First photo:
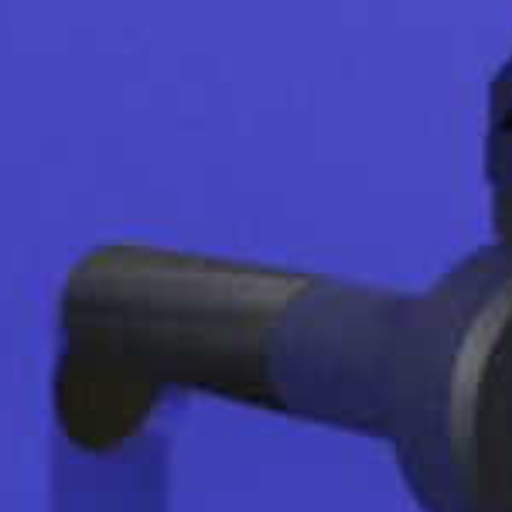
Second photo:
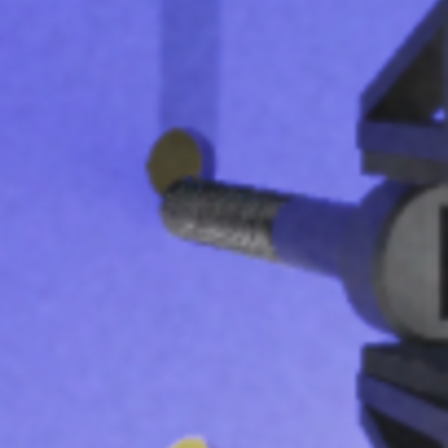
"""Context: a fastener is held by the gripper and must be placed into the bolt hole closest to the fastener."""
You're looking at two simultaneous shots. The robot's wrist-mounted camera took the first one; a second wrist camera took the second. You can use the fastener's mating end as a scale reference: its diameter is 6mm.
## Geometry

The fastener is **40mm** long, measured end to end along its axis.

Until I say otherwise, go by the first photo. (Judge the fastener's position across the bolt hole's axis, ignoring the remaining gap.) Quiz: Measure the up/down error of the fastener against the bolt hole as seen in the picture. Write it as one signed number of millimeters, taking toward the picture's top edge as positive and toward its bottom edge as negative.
+4 mm
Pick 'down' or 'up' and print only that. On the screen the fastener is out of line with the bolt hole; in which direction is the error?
up
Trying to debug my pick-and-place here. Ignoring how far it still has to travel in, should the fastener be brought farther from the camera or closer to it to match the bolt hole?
Farther
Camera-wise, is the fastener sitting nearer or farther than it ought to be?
nearer
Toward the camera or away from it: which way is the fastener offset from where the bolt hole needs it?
Toward
